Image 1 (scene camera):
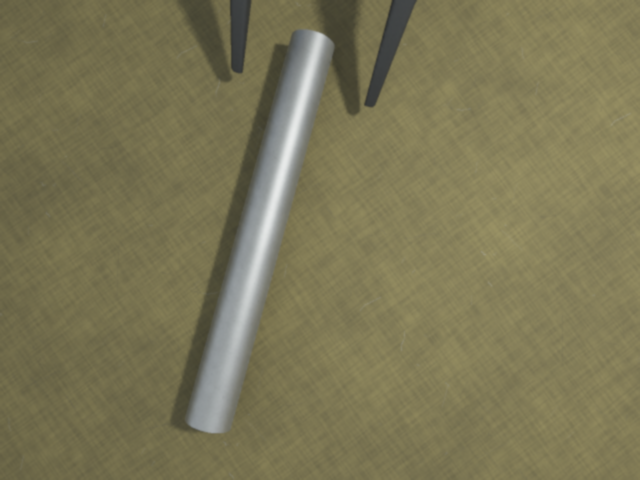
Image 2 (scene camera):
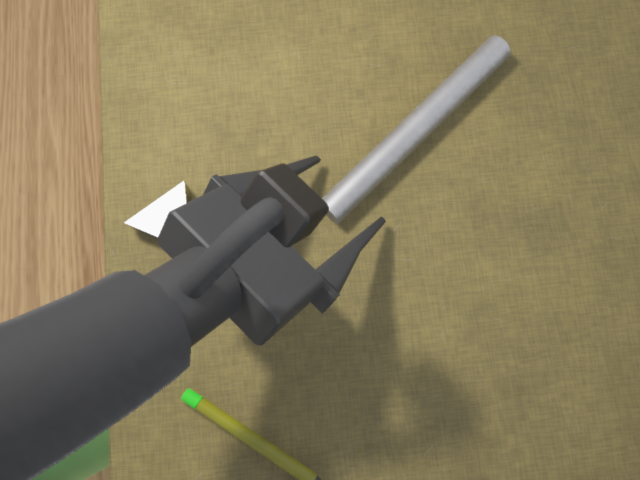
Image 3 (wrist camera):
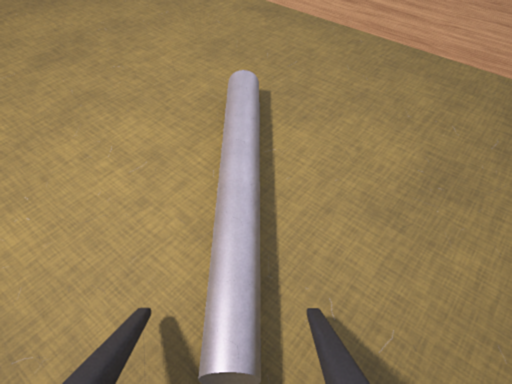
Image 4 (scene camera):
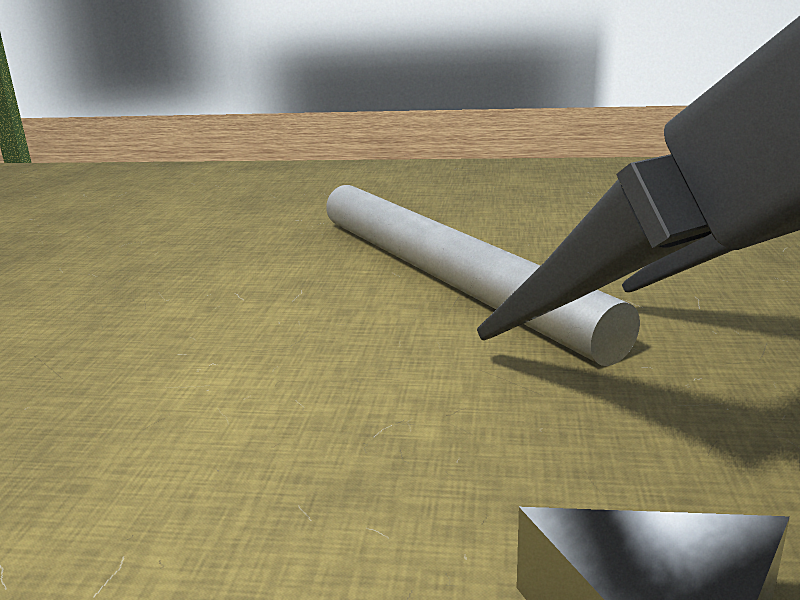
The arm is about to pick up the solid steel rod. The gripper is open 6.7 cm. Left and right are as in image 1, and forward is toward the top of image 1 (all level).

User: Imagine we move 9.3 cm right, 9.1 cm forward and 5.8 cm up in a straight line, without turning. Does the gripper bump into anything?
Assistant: No
